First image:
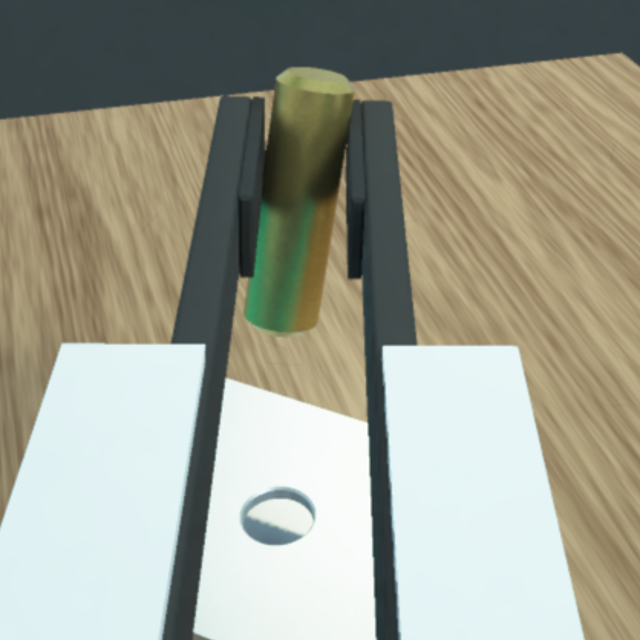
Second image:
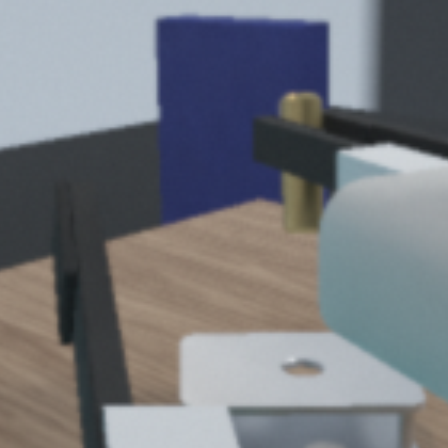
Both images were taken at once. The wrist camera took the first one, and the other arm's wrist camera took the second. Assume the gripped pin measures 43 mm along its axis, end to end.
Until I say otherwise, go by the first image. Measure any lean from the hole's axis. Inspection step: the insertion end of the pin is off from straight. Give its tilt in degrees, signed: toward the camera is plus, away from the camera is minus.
14°
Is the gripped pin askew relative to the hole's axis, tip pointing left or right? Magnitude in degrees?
Left, 7°
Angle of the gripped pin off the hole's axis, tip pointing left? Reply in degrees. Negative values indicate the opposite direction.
7
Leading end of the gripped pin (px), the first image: (279, 324)
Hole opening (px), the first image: (278, 515)
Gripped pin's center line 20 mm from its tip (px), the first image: (296, 213)
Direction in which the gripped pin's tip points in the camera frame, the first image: [-0.17, 0.96, 0.23]
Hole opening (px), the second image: (303, 367)
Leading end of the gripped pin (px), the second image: (303, 233)
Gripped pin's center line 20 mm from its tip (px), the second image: (302, 170)
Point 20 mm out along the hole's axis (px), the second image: (303, 309)
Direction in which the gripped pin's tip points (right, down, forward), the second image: [0.02, 1.00, -0.01]
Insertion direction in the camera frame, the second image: [0.05, 0.96, 0.27]
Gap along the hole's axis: 45.3 mm
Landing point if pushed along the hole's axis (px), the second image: (303, 367)
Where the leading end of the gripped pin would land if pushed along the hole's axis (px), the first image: (278, 515)
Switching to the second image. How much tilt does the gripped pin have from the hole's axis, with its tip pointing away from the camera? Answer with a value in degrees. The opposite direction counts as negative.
-16
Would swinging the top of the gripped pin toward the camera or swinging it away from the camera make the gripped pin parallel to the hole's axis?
Toward
